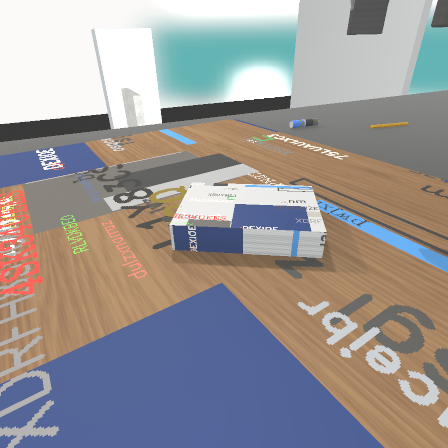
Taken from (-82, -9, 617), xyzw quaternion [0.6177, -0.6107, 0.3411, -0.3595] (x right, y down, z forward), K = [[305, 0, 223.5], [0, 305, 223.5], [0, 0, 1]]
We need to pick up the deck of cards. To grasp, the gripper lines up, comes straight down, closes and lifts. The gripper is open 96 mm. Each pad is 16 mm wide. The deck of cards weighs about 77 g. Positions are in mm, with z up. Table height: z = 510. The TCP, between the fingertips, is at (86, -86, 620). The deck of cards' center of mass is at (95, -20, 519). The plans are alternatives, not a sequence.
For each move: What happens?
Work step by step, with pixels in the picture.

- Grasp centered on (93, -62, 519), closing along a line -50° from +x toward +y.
Open fingertips: (260, 242) and (353, 195)
Their height above the table: 9 mm
Way in: a finger hits the deck of cards at (259, 229).
Answer: A finger hits the deck of cards on the way in.

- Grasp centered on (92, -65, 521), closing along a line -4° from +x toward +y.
Open fingertips: (335, 259) and (307, 184)
Their height above the table: 11 mm
Way in: clear.
The fingers overlap it by 6 mm from their tips.
Width at the pads: 62 mm
Once gripped, the pads press on it head-on.
Weight: about 77 g
Center of mass: (248, 215), 42 mm horizontally from the middle of where it's gripped
The pads can hold that.
Answer: It's held firmly, and lifts cleanly.

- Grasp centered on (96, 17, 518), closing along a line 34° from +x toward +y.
Open fingertips: (164, 191) and (233, 250)
Their height above the table: 8 mm
Way in: clear.
The fingers overlap it by 10 mm from their tips.
They meet a corner or a slope.
That's too steep for friction to hold.
Answer: It slips out as the fingers close.

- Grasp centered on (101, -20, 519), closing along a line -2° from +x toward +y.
Open fingertips: (249, 253) and (247, 183)
Their height above the table: 9 mm
Way in: clear.
The fingers overlap it by 9 mm from their tips.
Width at the pads: 62 mm
Once gripped, the pads press on it head-on.
Weight: about 77 g
Center of mass: (248, 215), 0 mm horizontally from the middle of where it's gripped
The pads can hold that.
Answer: It's held firmly, and lifts cleanly.

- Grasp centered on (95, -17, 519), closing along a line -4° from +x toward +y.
Open fingertips: (241, 258) and (246, 185)
Their height above the table: 9 mm
Way in: clear.
The fingers overlap it by 9 mm from their tips.
Width at the pads: 62 mm
Once gripped, the pads press on it head-on.
Weight: about 77 g
Center of mass: (248, 215), 3 mm horizontally from the middle of where it's gripped
The pads can hold that.
Answer: It's held firmly, and lifts cleanly.

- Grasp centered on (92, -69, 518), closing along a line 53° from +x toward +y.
Open fingertips: (262, 198) and (406, 242)
Their height above the table: 8 mm
Way in: a finger hits the deck of cards at (254, 190).
Answer: A finger hits the deck of cards on the way in.
